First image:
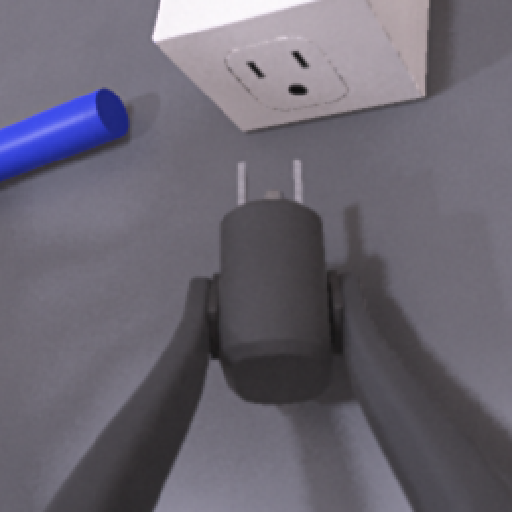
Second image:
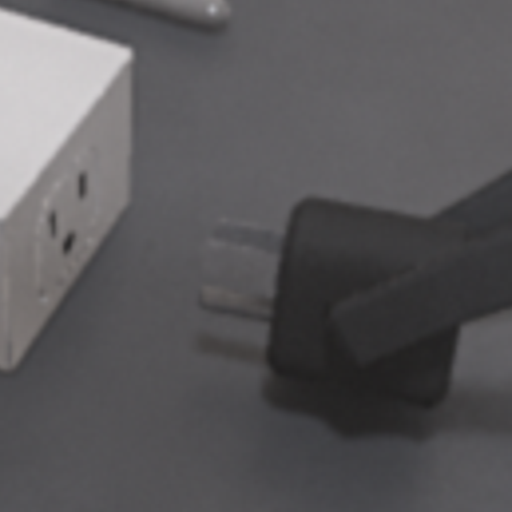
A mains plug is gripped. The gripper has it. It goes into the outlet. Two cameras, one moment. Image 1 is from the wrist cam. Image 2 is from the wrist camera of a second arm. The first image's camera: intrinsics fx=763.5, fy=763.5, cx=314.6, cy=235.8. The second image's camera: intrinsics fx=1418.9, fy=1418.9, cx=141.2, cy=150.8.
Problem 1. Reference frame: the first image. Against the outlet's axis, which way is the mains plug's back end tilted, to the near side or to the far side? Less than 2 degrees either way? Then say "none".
Near side
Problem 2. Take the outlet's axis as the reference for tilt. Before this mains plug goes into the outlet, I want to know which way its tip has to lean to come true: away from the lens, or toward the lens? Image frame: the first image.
Toward the lens
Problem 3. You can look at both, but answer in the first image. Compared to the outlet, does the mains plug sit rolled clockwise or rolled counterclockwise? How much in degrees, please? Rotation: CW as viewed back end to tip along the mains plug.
24 degrees clockwise
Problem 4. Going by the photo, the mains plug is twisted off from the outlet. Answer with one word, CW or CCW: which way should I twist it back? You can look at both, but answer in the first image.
CCW
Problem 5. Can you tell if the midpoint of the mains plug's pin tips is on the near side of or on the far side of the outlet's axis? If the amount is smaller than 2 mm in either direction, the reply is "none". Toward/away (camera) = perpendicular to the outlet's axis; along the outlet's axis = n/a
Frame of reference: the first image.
none
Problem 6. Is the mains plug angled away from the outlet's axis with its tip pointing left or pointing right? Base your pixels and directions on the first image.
Left
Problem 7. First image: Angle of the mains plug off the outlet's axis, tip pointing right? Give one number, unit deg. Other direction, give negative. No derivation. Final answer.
-8
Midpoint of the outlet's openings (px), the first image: (287, 76)
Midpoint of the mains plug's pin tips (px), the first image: (272, 180)
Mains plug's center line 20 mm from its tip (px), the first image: (274, 254)
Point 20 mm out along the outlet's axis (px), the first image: (278, 144)
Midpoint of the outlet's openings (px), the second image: (68, 223)
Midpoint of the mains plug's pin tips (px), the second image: (205, 268)
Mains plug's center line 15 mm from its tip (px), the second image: (280, 283)
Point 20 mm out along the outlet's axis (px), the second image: (157, 254)
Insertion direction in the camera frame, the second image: [-0.91, -0.30, 0.30]
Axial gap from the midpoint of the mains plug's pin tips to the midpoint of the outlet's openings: 0.0302 m
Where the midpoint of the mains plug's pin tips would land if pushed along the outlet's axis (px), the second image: (68, 220)
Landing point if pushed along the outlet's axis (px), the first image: (286, 75)
